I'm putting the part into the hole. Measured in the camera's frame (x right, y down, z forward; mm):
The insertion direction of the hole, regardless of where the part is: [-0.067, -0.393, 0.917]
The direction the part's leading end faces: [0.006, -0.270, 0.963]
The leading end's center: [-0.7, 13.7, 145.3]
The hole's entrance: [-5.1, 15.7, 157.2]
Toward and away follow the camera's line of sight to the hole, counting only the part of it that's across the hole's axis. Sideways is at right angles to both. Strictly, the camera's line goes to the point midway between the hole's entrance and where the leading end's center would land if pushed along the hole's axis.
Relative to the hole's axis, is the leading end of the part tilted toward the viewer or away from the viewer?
away
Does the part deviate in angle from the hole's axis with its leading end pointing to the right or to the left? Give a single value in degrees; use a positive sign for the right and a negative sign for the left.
4
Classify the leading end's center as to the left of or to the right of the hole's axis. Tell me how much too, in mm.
right, 4.2 mm
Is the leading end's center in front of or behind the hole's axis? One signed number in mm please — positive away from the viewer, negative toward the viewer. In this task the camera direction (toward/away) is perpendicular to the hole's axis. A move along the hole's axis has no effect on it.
-6.2
